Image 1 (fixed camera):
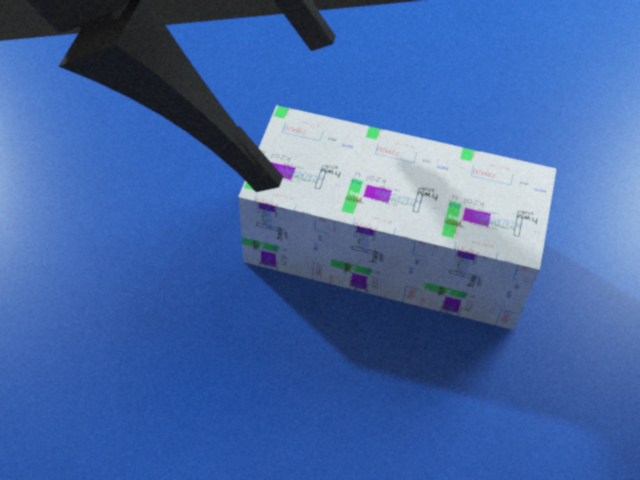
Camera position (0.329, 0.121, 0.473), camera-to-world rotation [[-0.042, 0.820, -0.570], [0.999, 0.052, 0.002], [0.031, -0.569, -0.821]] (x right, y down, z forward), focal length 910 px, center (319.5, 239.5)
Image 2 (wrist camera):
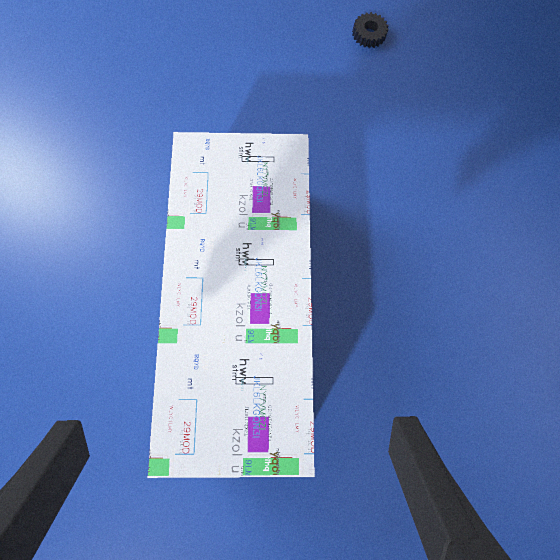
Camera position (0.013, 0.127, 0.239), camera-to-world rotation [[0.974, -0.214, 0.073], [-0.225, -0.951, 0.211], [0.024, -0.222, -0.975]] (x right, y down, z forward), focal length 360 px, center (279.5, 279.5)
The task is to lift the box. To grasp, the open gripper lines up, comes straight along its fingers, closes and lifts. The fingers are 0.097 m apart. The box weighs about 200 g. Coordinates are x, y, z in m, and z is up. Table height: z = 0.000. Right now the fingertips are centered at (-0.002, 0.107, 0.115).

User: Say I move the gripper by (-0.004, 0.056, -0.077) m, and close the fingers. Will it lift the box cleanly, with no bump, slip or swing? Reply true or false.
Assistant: true

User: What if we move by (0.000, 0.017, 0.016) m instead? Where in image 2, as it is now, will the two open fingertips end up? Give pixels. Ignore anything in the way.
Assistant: (51, 388) and (391, 385)
